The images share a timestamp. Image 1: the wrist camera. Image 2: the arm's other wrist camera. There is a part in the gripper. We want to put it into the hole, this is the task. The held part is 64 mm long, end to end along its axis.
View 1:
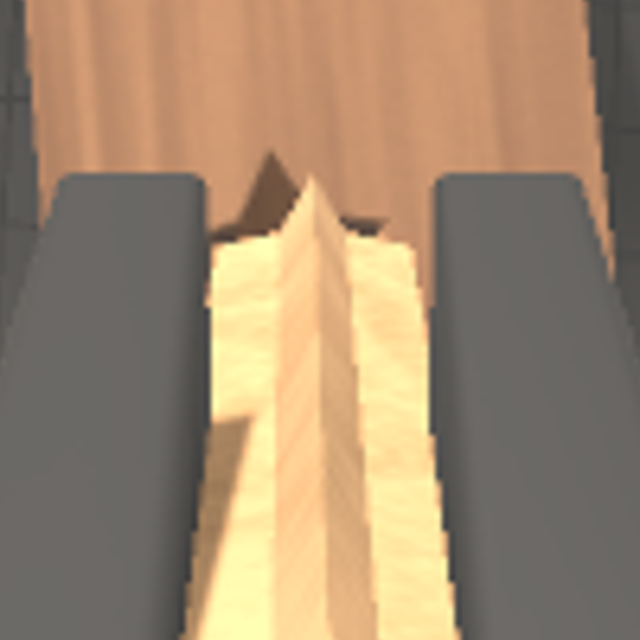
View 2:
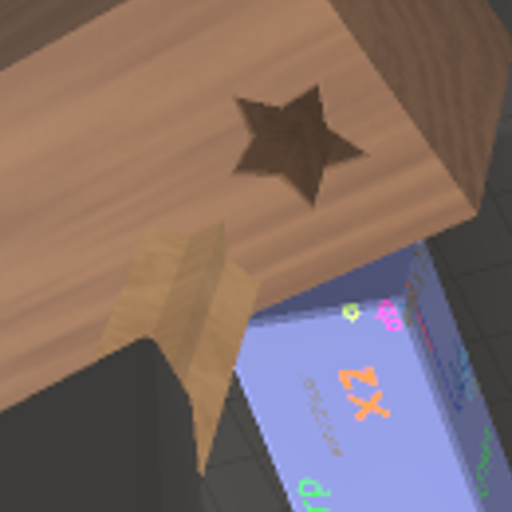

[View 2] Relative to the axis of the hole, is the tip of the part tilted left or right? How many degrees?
2° left

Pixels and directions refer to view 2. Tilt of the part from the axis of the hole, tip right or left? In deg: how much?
2° left

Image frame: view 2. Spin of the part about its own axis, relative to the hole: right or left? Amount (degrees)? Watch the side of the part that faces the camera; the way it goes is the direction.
6° right

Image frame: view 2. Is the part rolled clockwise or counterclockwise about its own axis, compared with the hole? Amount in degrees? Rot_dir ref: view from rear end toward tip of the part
6° clockwise
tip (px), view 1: [312, 279]
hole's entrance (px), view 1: [281, 271]
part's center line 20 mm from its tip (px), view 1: [316, 388]
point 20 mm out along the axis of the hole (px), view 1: [275, 335]
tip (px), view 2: [196, 269]
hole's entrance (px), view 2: [293, 144]
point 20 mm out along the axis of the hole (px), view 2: [242, 270]
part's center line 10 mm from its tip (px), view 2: [170, 340]
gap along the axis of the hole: 21.1 mm
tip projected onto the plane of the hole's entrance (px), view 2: [255, 137]
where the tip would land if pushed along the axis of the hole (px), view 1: [313, 219]

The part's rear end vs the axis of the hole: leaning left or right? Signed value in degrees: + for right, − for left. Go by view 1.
1

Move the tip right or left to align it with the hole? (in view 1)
left

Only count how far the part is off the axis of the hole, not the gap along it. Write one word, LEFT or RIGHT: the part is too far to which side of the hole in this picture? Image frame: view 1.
RIGHT
